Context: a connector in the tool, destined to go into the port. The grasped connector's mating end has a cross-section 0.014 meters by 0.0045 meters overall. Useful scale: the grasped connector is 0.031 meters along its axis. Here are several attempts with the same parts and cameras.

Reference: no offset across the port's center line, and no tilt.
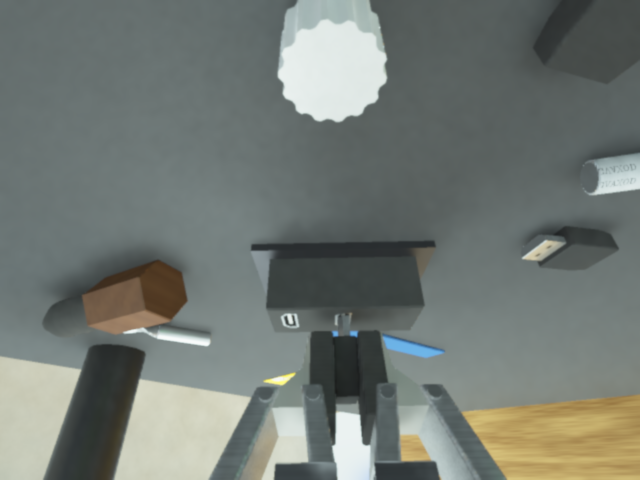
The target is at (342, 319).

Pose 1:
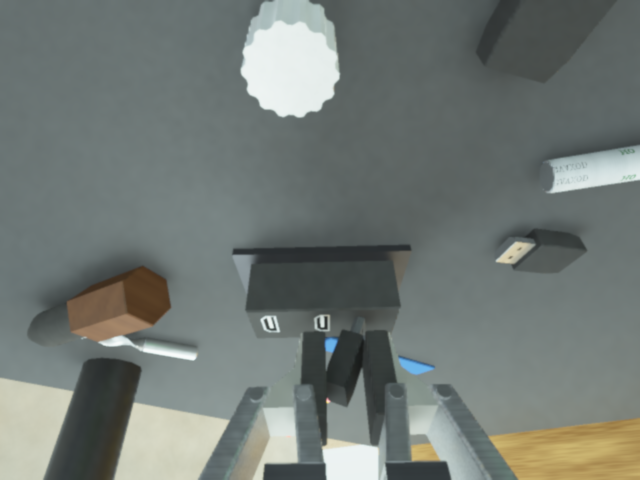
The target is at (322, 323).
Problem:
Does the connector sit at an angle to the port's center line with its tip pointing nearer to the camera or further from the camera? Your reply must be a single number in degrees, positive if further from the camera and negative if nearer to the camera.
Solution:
8
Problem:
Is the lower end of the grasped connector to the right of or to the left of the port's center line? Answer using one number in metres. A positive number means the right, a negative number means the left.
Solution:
0.0160
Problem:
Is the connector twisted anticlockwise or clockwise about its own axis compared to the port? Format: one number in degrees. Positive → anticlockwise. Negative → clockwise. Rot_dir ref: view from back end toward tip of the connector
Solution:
7

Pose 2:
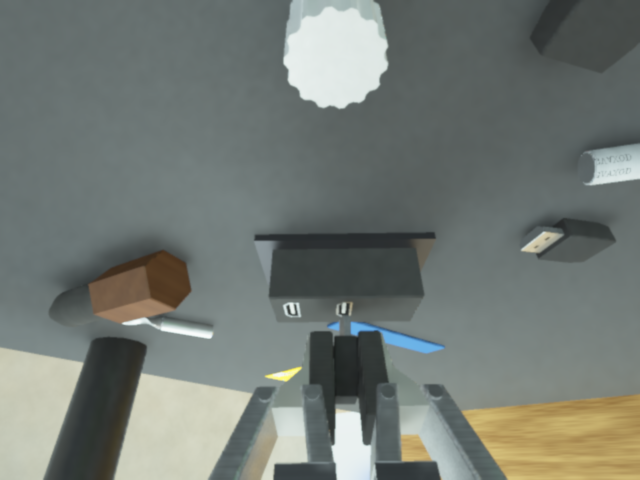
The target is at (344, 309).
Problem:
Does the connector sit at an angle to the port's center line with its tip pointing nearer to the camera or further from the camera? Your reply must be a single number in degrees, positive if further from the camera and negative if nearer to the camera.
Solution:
1
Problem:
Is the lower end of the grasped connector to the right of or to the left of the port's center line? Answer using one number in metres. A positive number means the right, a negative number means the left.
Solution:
0.0000
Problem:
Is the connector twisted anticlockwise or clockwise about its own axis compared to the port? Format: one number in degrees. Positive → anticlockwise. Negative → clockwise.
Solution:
0

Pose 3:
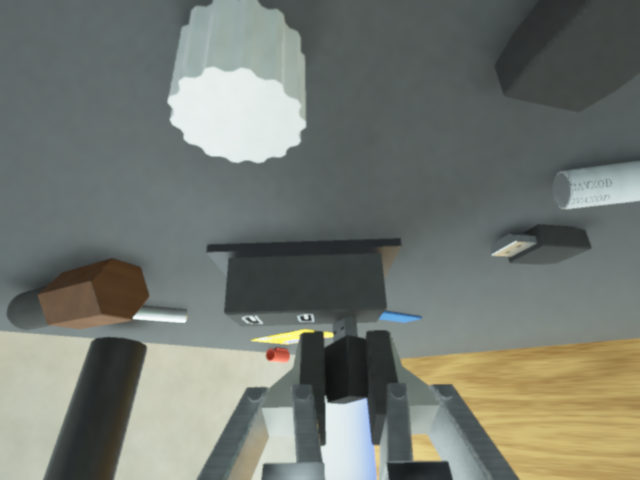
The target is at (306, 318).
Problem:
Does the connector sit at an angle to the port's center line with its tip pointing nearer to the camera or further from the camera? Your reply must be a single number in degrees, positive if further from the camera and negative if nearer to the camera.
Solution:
10
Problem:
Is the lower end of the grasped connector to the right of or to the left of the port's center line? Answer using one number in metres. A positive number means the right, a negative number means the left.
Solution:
0.0153
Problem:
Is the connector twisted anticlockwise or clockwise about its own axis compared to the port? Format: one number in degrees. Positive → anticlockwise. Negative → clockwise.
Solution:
-29
